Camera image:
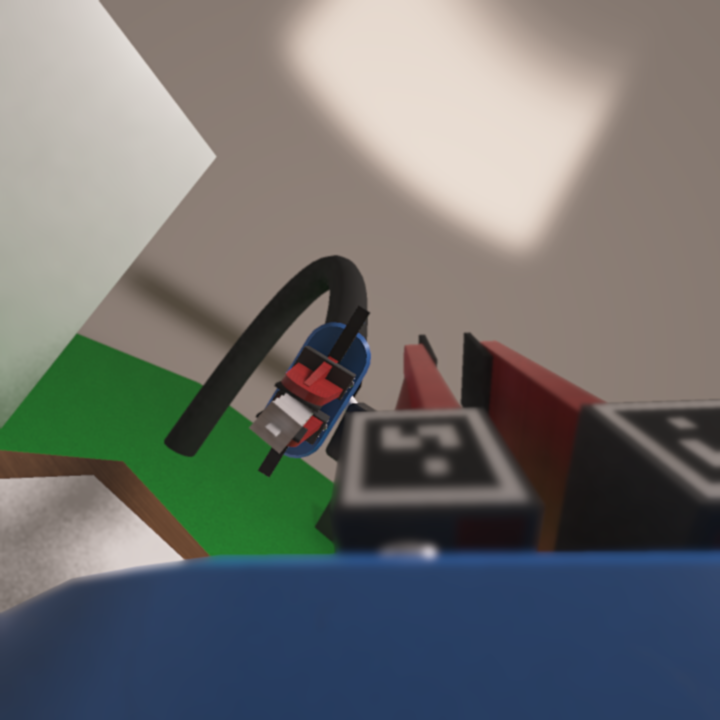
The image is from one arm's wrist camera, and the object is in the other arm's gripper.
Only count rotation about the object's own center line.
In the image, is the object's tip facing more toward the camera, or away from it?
toward
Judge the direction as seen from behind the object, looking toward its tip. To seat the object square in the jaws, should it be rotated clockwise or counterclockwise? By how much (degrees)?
8.6° clockwise
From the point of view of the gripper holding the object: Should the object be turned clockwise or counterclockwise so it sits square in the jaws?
clockwise
